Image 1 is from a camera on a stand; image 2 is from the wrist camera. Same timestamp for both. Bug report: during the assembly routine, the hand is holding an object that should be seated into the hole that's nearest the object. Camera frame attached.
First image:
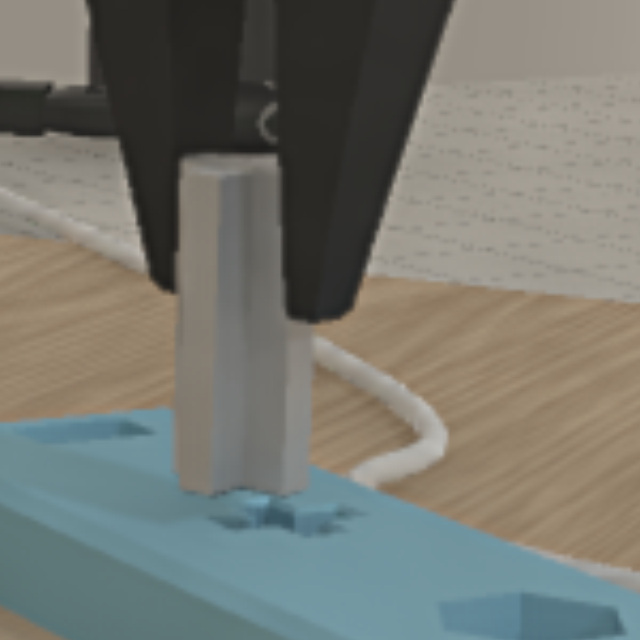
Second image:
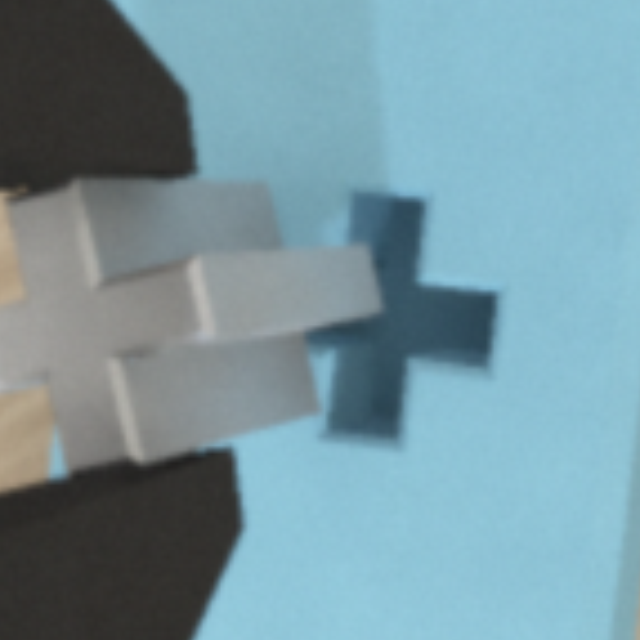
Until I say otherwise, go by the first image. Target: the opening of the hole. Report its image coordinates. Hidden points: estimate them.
(287, 516)
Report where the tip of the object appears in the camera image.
(239, 484)
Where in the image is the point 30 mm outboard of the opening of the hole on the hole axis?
(297, 233)
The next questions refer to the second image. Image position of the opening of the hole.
(372, 315)
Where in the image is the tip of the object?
(265, 304)
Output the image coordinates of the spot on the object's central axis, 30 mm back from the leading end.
(95, 326)
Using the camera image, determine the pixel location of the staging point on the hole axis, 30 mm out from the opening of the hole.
(226, 340)
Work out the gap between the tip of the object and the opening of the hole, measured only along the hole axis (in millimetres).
4.0 mm
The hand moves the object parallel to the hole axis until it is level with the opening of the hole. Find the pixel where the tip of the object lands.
(284, 302)
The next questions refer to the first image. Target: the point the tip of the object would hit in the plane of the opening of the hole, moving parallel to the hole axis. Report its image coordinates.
(238, 521)
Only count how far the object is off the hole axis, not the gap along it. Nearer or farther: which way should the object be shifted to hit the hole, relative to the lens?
Farther
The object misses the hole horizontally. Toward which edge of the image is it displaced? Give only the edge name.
left
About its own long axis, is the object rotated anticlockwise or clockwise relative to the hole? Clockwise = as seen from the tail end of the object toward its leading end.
anticlockwise
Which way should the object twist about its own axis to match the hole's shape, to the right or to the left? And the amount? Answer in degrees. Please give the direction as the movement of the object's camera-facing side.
left, 20 deg
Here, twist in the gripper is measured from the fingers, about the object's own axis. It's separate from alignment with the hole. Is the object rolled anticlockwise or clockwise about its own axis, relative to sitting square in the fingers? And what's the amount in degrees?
anticlockwise, 6 deg
